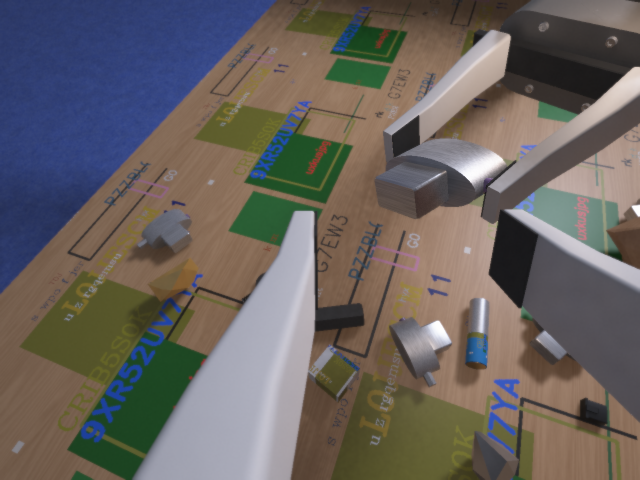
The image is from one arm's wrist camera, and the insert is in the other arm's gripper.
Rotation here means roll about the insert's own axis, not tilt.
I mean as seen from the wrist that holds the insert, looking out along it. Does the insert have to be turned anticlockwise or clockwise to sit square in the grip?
Anticlockwise
